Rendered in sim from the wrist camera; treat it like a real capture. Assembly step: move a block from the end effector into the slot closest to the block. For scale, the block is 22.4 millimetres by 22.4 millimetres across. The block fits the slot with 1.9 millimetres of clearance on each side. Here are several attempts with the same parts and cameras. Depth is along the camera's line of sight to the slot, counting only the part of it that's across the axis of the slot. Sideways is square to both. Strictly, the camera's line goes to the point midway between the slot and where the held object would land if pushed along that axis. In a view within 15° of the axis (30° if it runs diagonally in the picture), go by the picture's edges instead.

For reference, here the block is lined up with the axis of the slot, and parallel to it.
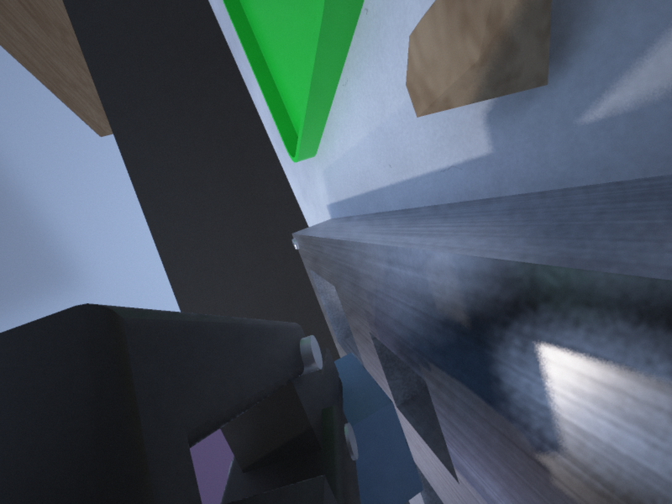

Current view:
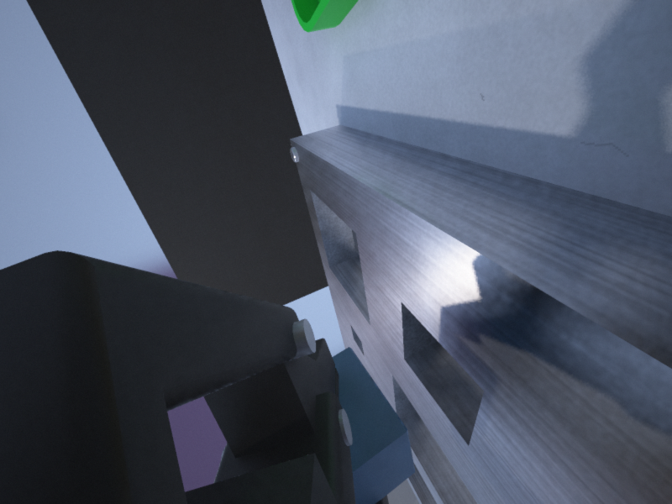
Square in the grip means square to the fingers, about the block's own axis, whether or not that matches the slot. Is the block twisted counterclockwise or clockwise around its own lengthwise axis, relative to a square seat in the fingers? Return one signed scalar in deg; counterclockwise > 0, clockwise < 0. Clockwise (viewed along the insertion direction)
-23.5
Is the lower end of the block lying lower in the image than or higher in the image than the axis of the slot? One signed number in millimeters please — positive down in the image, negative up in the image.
1
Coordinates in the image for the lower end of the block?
(381, 406)
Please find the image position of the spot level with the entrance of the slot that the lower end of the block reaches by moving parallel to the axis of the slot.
(433, 376)

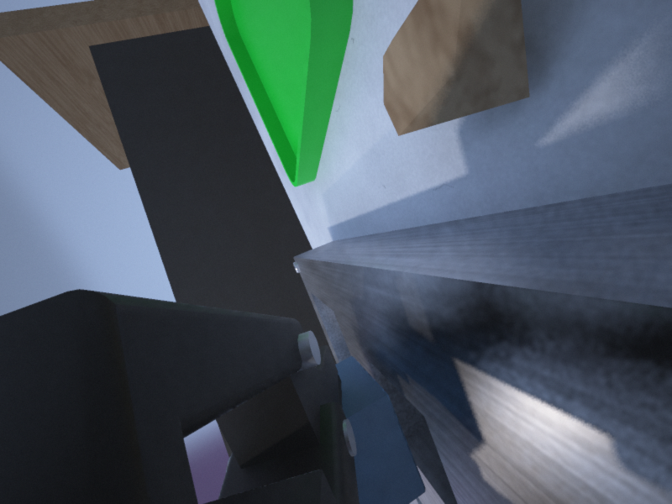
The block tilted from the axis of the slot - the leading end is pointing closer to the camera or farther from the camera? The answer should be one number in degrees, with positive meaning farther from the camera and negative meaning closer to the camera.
0.0
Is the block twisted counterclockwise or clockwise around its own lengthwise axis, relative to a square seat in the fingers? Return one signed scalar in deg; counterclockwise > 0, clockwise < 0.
6.6
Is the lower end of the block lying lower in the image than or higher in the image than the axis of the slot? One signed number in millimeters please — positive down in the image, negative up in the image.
-6
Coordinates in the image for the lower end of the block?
(384, 412)
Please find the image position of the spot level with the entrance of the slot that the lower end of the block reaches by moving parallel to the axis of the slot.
(393, 406)

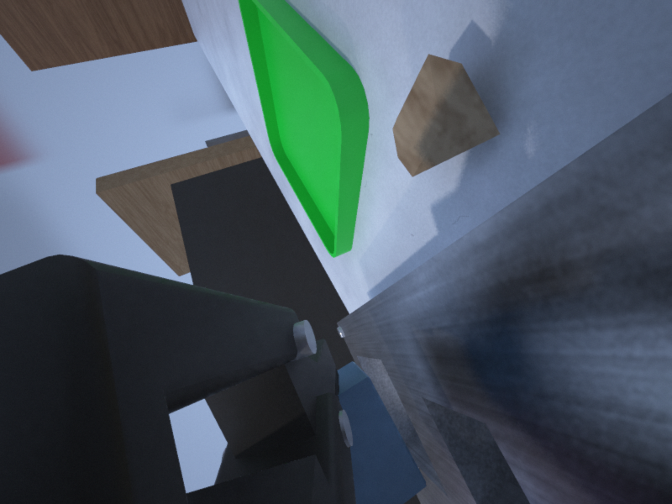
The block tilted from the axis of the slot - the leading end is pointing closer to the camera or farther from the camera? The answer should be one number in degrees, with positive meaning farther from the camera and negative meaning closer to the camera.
-5.5
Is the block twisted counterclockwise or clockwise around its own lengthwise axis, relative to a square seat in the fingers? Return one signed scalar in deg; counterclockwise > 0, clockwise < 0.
22.3
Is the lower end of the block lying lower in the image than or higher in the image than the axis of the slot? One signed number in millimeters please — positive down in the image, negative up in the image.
-19
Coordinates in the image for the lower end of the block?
(383, 410)
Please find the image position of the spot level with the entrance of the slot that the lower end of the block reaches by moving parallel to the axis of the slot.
(422, 386)

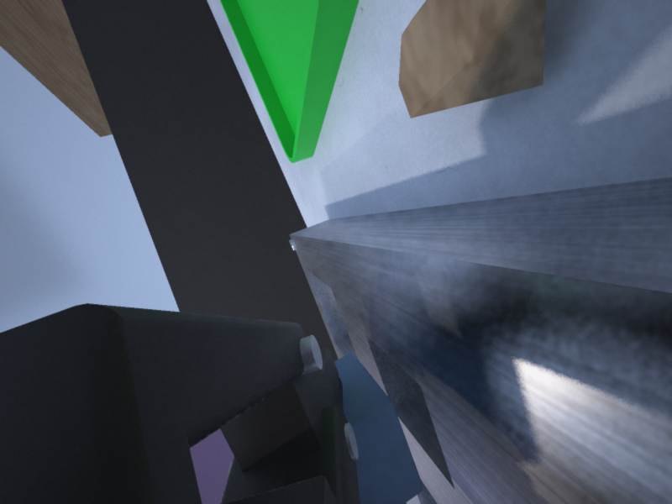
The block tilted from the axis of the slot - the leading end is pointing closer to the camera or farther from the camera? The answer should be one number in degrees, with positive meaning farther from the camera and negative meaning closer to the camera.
-0.1
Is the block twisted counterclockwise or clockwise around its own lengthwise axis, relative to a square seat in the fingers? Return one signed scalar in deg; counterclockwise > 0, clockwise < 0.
0.0
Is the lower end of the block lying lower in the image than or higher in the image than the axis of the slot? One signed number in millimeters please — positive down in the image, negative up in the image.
0
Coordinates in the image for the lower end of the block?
(383, 411)
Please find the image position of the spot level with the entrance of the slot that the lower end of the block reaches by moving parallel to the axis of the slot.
(402, 399)

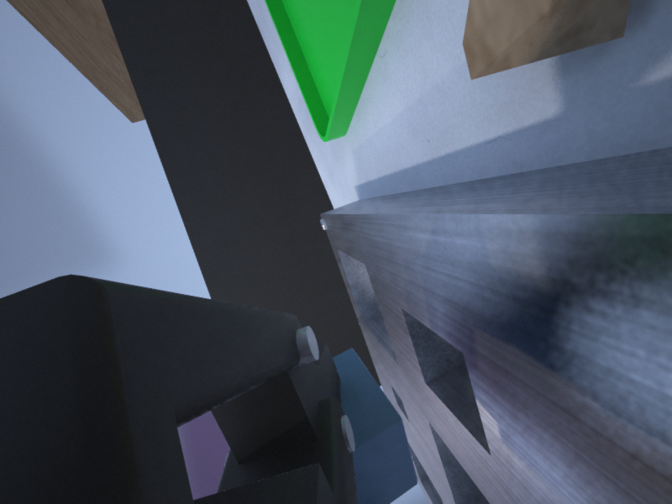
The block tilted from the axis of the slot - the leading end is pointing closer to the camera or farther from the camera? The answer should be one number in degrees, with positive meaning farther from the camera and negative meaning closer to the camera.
3.7
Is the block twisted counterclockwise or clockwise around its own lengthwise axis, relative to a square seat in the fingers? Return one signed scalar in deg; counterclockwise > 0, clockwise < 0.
-13.4
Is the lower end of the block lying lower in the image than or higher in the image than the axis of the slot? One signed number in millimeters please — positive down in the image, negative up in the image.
2
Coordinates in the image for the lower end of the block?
(383, 409)
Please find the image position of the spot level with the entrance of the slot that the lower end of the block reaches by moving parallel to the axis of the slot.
(442, 378)

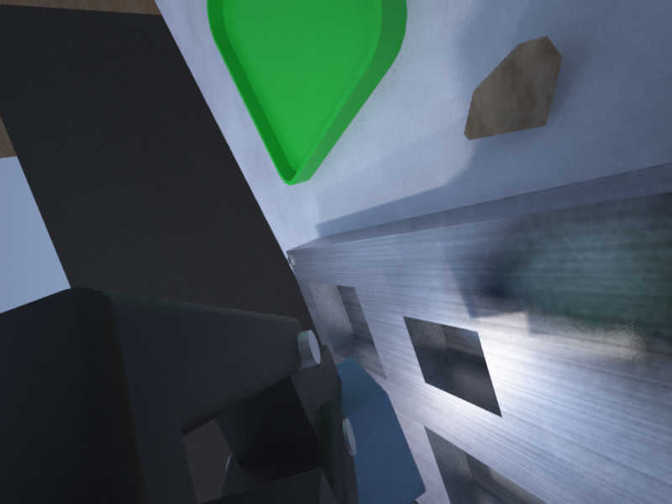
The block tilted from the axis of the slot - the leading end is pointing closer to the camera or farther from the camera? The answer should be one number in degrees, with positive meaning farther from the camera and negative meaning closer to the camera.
-11.9
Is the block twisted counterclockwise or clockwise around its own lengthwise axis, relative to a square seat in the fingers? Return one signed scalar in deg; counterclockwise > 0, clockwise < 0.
7.7
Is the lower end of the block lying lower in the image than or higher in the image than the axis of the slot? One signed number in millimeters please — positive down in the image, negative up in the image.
-1
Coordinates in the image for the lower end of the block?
(384, 412)
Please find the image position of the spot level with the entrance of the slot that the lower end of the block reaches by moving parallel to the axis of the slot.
(450, 350)

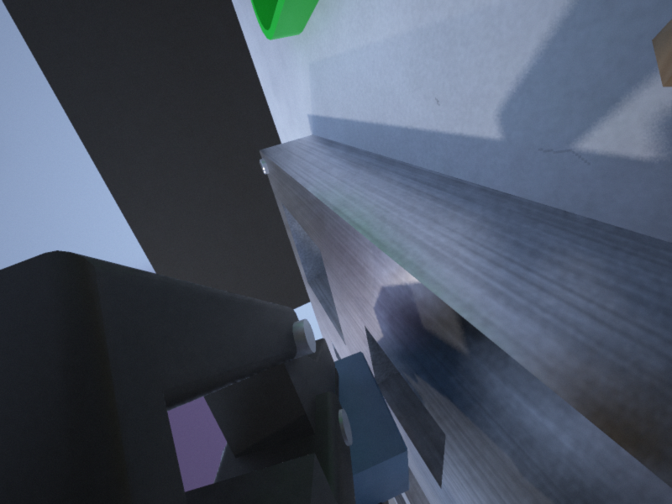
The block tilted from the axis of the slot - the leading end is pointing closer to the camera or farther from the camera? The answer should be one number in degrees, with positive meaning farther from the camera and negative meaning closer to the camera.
-2.1
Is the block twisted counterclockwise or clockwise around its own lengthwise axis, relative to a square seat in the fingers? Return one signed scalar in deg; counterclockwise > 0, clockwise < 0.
-24.5
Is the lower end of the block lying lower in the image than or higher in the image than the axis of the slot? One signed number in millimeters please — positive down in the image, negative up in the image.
1
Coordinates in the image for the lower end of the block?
(385, 416)
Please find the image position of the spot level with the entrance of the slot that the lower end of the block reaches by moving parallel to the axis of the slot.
(398, 409)
